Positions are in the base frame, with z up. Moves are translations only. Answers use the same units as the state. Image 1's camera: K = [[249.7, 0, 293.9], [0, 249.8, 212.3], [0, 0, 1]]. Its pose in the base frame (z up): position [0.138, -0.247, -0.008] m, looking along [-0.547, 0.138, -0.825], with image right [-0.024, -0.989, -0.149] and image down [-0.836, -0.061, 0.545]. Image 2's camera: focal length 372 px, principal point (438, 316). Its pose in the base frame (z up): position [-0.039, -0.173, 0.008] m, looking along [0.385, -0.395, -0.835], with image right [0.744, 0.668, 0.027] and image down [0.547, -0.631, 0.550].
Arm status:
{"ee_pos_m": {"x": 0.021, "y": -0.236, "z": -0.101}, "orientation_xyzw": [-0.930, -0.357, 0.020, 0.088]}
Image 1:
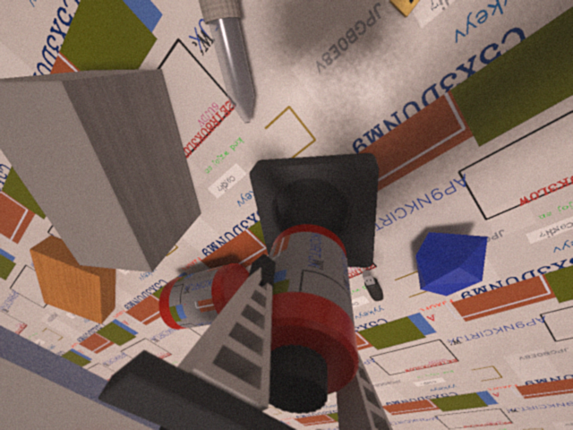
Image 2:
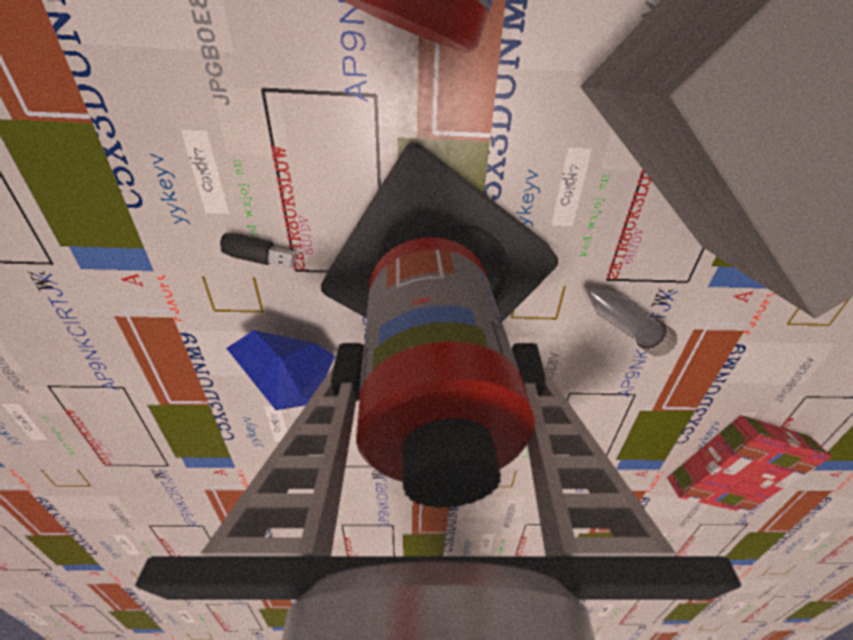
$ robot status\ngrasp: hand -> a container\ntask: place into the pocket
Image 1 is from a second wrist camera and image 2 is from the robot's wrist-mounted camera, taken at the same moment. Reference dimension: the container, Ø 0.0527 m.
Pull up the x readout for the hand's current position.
0.021
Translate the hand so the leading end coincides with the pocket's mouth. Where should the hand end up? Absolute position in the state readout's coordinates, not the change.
{"x": 0.037, "y": -0.235, "z": -0.129}
